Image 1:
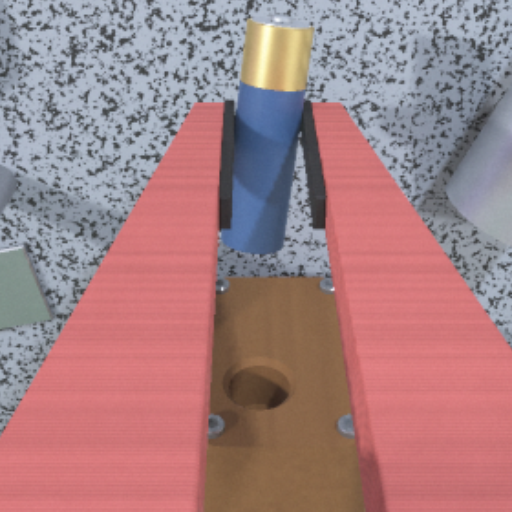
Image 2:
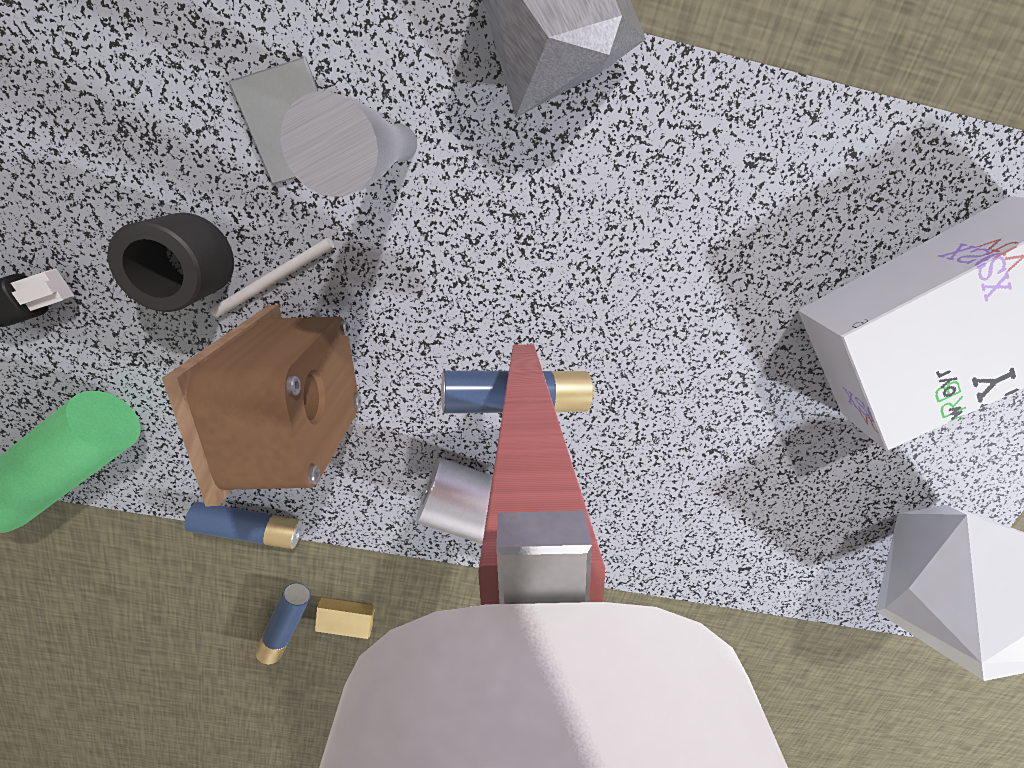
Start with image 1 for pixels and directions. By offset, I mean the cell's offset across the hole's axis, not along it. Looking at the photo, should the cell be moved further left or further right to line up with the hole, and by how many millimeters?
Further right, 2.0 mm
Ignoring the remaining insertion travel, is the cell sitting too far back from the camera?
No.
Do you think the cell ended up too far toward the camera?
Yes
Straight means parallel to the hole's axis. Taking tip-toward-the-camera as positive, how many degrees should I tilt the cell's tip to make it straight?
-12 degrees
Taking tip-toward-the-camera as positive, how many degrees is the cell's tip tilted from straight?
12 degrees
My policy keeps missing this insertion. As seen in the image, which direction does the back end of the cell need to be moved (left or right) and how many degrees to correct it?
Left, 7 degrees
